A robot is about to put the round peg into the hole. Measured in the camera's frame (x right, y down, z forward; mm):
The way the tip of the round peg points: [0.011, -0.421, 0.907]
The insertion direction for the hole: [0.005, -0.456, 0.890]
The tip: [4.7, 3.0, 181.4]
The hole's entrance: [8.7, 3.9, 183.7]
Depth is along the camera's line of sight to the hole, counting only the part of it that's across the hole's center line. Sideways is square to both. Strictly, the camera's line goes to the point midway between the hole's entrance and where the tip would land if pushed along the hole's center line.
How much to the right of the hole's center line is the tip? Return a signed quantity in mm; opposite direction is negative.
-3.9

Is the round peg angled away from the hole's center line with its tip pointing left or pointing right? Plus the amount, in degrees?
0°

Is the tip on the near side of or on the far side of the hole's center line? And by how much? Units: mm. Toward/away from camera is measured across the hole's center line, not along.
2.2 mm to the near side

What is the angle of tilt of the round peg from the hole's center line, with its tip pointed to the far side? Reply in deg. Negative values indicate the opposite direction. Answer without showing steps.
2
